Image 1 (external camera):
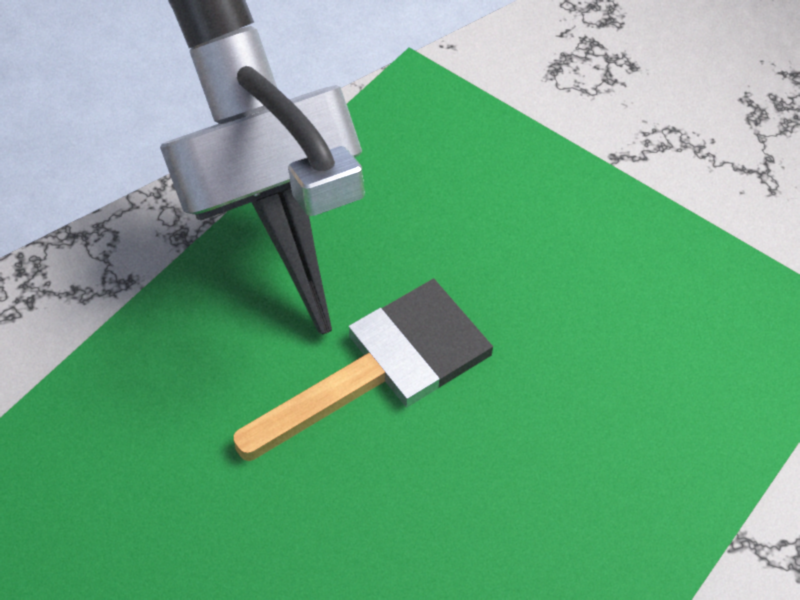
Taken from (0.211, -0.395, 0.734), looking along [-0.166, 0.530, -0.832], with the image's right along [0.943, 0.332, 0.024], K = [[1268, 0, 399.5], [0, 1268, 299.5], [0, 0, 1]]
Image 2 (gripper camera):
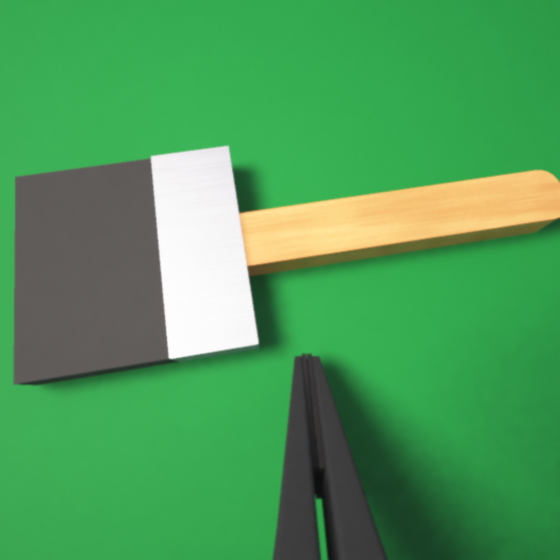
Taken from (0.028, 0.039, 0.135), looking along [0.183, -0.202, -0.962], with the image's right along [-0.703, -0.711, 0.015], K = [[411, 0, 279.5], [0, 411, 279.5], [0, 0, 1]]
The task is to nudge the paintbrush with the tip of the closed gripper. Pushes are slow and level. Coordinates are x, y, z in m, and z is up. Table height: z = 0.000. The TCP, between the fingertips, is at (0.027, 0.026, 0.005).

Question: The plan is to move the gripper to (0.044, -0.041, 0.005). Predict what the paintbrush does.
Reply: It slides, and turns counterclockwise by about 15° (seen from above).
